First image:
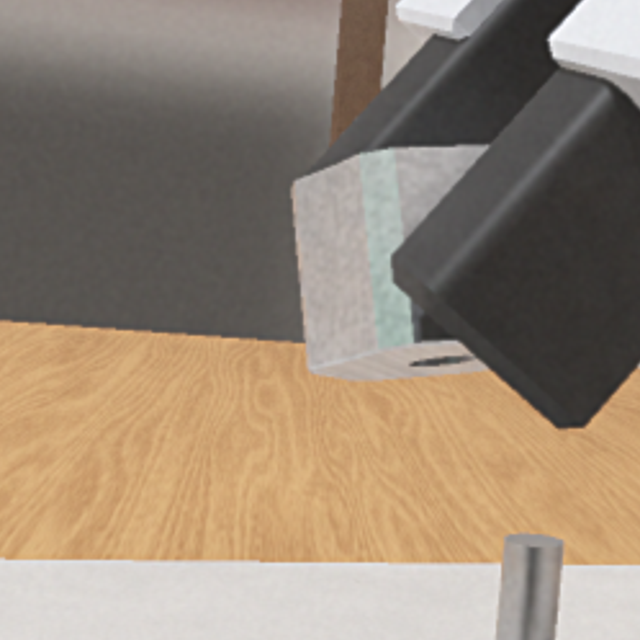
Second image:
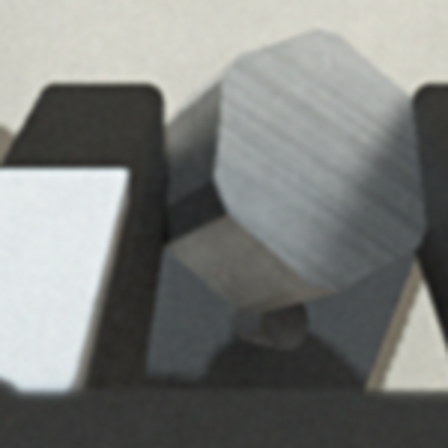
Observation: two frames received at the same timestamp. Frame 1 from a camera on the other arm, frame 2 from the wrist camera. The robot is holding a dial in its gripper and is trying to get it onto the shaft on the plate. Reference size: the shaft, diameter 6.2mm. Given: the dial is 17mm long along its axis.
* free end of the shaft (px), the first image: [534, 540]
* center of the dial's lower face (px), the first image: [443, 361]
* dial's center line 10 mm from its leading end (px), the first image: [432, 255]
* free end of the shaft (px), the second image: [284, 321]
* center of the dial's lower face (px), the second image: [252, 188]
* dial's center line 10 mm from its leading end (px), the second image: [293, 167]
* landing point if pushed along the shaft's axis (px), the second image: [228, 204]
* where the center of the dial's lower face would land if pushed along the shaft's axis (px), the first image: [426, 557]
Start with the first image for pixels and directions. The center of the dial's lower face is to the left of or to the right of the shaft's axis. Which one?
left
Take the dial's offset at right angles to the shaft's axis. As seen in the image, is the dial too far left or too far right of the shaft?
Too far left
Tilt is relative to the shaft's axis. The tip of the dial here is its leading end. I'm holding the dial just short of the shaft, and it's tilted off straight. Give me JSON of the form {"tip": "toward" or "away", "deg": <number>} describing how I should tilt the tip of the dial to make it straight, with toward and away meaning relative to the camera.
{"tip": "away", "deg": 12.2}
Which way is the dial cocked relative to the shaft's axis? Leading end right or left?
right
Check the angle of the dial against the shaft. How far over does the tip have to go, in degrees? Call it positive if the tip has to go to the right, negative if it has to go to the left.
-11.3°
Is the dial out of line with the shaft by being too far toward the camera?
Yes
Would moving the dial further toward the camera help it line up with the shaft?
No
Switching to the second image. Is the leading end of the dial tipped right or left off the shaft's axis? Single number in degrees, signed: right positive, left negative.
-15.1
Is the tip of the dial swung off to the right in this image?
No.
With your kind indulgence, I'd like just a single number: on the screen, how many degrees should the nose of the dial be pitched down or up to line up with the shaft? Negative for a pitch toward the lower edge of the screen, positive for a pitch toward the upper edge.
+6.6°
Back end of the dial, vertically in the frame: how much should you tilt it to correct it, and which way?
6.6°, down
